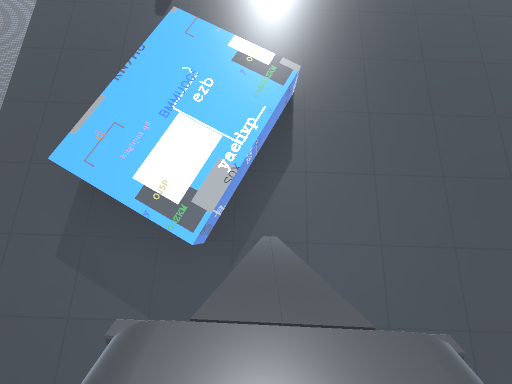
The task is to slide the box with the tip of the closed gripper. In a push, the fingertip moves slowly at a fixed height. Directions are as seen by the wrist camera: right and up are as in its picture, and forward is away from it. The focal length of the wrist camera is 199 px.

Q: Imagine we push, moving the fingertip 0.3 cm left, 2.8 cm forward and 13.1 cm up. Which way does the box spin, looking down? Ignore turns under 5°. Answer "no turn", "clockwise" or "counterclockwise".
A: counterclockwise

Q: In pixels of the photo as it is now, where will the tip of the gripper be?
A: (262, 64)

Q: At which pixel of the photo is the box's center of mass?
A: (188, 120)

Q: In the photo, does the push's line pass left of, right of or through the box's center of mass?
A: Right of it

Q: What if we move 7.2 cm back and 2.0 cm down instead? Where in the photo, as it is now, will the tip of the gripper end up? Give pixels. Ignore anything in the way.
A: (286, 365)
